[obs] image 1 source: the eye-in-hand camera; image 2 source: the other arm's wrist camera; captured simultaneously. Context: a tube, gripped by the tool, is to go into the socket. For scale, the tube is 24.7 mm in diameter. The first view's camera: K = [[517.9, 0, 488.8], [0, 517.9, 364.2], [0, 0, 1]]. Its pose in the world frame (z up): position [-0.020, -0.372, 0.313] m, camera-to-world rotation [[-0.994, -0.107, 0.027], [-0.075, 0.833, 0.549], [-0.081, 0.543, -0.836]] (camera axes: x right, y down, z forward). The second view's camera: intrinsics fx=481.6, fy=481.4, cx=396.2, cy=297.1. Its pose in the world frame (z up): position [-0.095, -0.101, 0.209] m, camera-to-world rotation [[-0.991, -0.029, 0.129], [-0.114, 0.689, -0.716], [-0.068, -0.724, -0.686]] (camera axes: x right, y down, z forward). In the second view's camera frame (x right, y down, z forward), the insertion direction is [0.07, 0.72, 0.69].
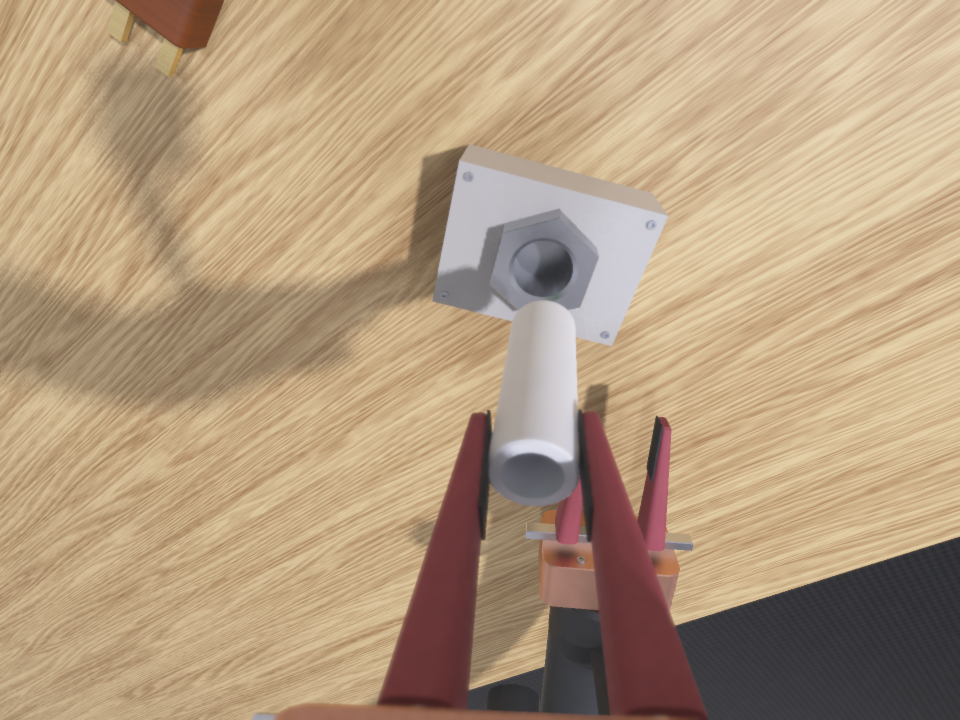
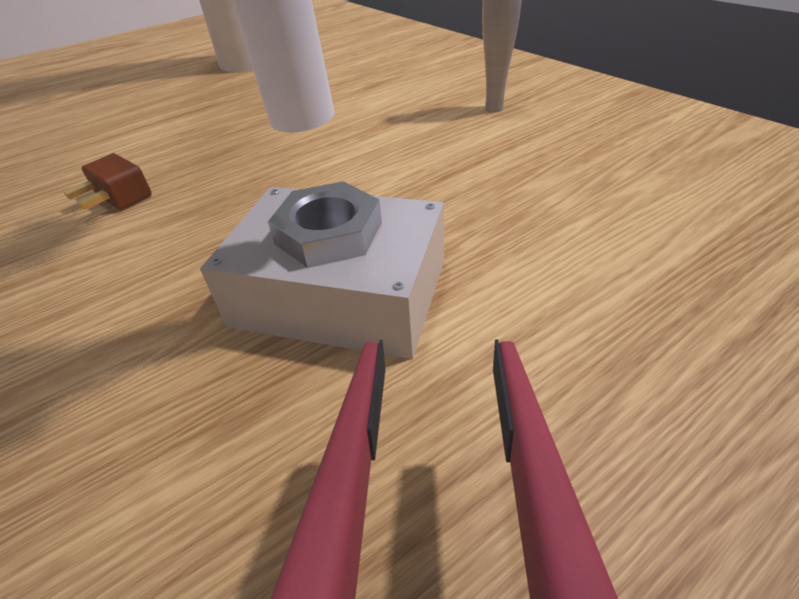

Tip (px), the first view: (543, 328)
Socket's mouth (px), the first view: (542, 271)
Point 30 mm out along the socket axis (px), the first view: (543, 300)
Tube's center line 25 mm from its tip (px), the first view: (540, 364)
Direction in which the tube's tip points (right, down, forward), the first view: [0.12, -0.56, 0.82]
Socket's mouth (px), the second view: (324, 209)
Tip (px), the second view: (302, 117)
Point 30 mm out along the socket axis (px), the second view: (311, 147)
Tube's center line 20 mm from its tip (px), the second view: (288, 61)
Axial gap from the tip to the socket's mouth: 44.5 mm
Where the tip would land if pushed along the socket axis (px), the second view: (322, 216)
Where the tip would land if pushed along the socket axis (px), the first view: (542, 281)
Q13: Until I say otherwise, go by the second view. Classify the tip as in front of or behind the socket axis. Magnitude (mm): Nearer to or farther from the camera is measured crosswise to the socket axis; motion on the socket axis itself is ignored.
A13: In front, 5.0 mm
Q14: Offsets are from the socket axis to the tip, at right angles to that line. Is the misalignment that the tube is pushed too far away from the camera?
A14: No
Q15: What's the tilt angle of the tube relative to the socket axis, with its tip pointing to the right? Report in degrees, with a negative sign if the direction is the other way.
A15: 2.5
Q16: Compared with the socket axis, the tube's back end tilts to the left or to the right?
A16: Left
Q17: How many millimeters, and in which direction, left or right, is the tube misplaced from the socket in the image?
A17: 1.3 mm, left
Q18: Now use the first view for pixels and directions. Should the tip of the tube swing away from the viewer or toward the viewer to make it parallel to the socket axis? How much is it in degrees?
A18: Away, 0.9°
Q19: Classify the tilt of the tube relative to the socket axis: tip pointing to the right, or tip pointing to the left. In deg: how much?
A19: Right, 2.4°
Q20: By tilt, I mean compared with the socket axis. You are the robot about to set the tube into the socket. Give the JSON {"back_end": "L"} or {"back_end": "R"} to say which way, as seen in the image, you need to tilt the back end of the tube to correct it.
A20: {"back_end": "R"}
